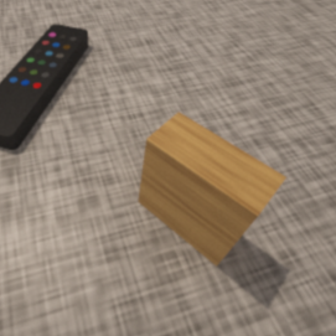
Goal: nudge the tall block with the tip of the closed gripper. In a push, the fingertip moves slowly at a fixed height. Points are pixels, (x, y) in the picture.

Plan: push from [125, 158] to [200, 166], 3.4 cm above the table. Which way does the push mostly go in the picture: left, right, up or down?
right

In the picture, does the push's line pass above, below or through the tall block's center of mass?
Above it

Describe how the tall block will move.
It slides, and turns clockwise by about 30° (seen from above).
